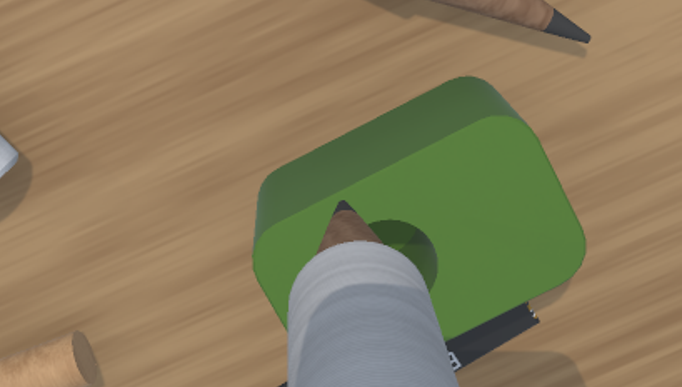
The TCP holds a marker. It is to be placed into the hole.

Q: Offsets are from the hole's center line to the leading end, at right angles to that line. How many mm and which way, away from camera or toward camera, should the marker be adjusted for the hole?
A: 18.0 mm away from the camera.
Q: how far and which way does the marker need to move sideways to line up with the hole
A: 5.3 mm right
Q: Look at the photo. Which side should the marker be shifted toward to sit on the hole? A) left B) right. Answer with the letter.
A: B
